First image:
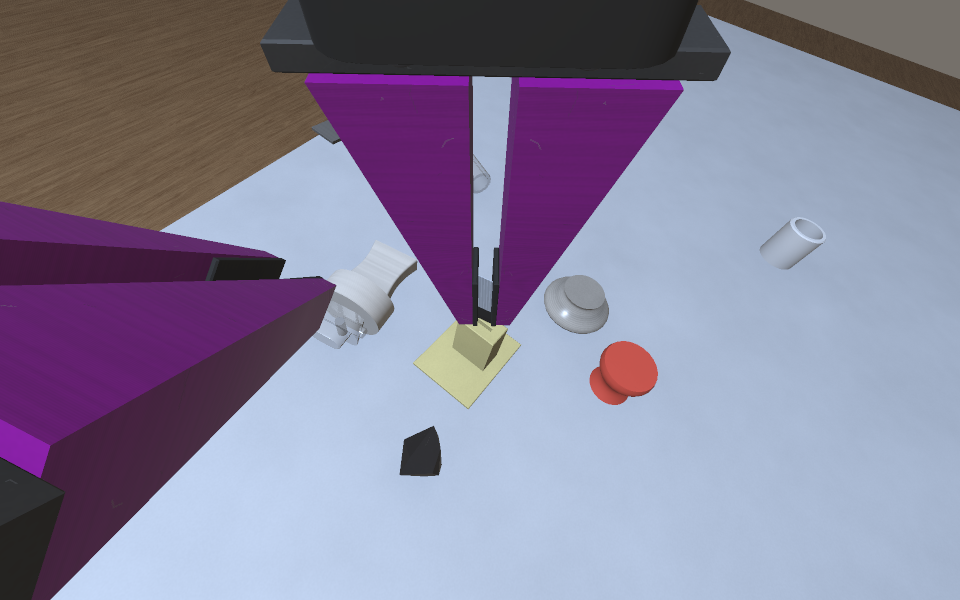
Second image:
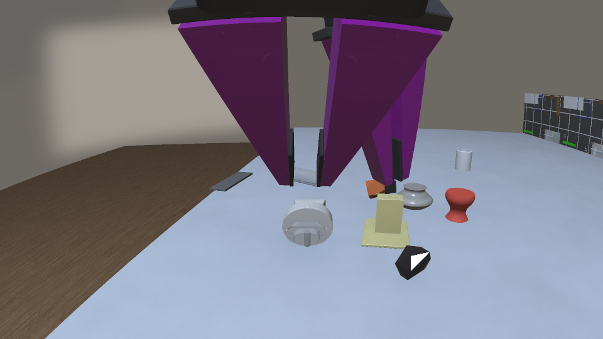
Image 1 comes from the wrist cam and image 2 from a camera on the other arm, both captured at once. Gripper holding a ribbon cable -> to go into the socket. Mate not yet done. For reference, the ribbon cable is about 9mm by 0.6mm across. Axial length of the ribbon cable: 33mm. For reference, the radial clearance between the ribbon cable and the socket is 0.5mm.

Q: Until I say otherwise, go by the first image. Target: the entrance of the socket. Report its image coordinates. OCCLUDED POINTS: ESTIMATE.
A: [483, 323]

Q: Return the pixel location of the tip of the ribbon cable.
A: [484, 320]

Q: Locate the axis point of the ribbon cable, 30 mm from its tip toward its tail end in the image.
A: [486, 283]

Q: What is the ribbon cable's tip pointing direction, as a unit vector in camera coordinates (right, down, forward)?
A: [-0.01, 0.53, 0.85]

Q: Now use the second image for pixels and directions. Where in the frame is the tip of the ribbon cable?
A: [390, 193]

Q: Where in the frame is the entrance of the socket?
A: [390, 196]

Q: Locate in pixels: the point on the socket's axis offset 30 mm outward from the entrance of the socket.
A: [392, 158]

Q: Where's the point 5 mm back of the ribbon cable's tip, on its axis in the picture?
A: [390, 187]

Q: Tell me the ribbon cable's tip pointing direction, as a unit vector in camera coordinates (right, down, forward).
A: [0.15, 0.93, 0.34]

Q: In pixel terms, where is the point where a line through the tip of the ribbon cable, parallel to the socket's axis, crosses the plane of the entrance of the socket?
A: [390, 196]

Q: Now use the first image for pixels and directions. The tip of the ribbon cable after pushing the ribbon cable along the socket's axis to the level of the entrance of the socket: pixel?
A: [483, 323]

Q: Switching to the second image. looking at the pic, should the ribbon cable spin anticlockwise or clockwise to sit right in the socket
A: clockwise

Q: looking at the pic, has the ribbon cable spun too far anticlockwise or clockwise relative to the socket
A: anticlockwise

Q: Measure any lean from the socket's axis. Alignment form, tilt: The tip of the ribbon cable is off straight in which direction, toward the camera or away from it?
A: The tip is off straight by 7° away from the camera.

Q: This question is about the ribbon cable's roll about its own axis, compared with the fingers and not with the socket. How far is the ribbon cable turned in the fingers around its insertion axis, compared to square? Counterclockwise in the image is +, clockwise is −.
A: -27°

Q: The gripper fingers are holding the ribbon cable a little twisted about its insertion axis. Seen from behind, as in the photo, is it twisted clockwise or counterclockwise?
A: Clockwise
